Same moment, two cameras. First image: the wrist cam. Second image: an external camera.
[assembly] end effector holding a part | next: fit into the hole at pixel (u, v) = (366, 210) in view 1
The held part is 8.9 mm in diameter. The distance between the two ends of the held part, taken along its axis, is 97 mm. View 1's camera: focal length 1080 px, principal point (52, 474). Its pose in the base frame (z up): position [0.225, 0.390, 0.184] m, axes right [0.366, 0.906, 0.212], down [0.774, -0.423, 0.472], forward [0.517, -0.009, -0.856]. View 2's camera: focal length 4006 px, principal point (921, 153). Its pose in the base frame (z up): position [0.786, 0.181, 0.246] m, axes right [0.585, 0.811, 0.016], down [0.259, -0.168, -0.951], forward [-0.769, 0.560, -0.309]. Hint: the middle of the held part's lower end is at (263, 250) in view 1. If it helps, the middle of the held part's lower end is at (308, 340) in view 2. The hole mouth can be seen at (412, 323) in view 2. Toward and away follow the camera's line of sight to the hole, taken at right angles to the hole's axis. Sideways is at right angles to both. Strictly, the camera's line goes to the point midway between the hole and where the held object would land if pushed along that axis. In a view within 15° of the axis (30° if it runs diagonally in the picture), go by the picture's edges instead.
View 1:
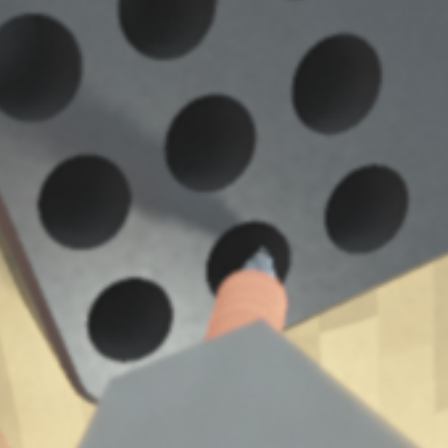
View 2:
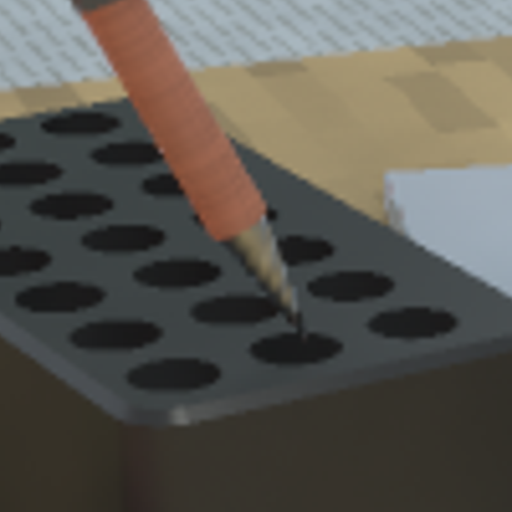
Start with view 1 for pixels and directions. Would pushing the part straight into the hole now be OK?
No. Swing the part's rear end 15° toward the top of the picture and 21° further from the camera, pivoting on its leading end. Move the part 13 mm toward the top of the picture and 11 mm further from the camera. Then guide it straight in.

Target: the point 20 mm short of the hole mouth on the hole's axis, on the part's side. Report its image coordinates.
(436, 250)

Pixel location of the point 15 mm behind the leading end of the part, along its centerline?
(255, 286)

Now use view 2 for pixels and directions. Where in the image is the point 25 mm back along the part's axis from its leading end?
(226, 200)

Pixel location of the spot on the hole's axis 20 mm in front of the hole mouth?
(409, 194)

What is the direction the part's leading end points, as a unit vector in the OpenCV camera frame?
[0.40, 0.82, 0.41]

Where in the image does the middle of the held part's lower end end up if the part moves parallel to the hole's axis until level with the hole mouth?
(308, 342)

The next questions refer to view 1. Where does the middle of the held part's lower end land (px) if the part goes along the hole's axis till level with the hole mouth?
(262, 249)
